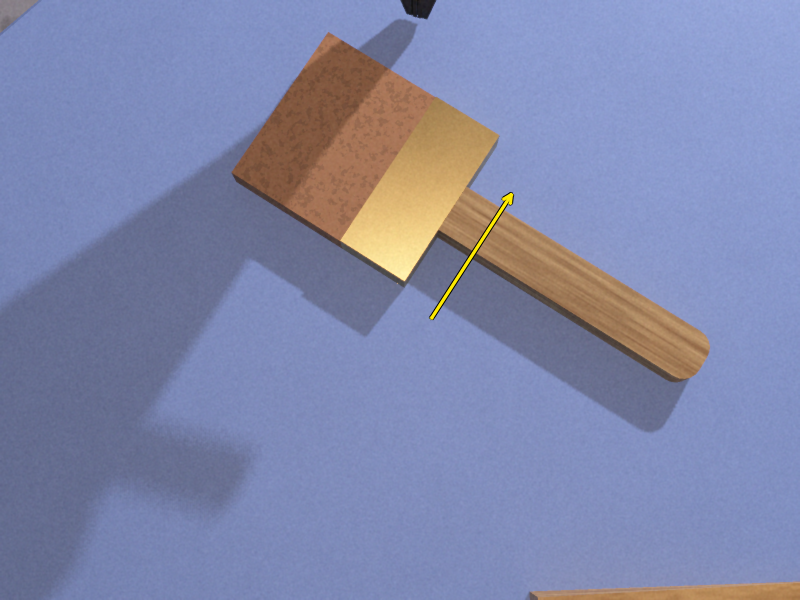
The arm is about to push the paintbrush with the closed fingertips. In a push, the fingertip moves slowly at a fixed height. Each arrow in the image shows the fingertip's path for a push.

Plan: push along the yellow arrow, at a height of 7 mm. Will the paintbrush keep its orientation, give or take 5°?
No.
